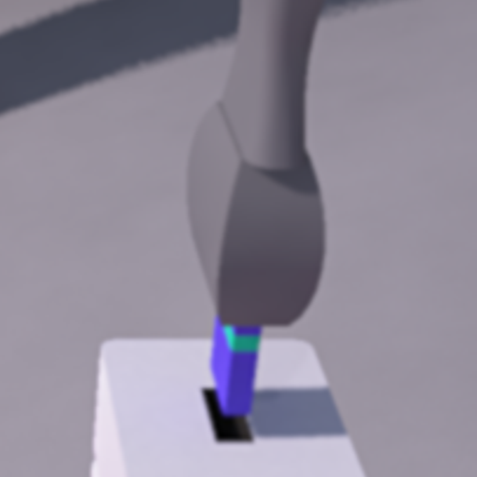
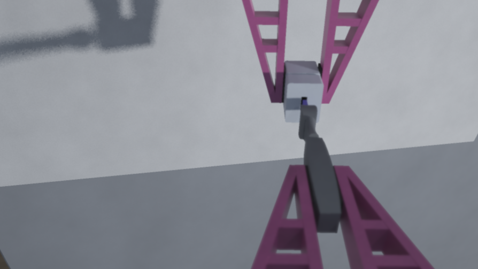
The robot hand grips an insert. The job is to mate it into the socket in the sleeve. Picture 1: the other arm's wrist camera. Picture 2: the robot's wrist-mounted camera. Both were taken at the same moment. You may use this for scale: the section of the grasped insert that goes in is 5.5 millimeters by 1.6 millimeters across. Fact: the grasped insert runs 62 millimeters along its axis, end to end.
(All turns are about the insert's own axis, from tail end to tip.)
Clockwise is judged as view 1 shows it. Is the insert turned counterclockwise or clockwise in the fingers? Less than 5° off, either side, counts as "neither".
neither
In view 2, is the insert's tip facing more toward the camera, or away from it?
away
